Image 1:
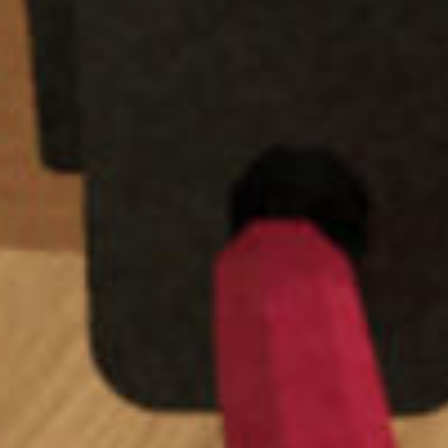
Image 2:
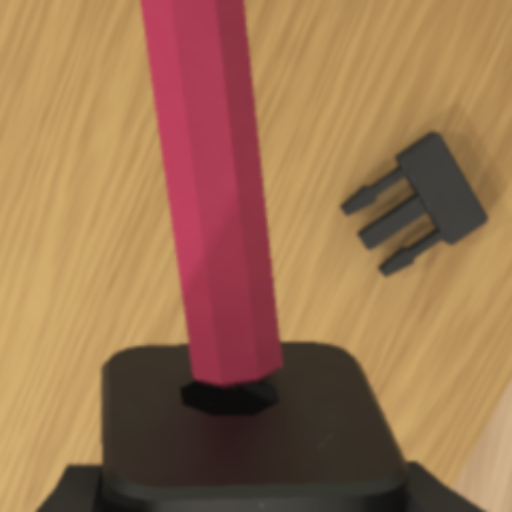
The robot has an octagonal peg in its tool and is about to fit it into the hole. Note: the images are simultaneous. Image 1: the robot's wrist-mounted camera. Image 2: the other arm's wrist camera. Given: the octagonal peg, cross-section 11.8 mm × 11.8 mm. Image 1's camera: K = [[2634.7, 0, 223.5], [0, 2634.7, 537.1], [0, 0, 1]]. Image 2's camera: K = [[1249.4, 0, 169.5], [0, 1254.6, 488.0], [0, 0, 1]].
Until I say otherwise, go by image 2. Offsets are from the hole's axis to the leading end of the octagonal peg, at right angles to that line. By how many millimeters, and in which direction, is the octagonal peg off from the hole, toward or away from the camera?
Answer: 6.0 mm away from the camera
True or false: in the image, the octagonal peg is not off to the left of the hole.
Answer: True
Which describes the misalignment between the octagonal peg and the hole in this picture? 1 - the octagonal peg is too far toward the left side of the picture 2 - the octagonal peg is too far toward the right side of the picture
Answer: 2
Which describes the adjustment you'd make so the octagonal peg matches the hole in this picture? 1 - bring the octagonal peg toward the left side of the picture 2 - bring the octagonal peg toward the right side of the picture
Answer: 1
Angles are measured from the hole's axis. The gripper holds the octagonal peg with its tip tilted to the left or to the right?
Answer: The tip is tilted to the right.
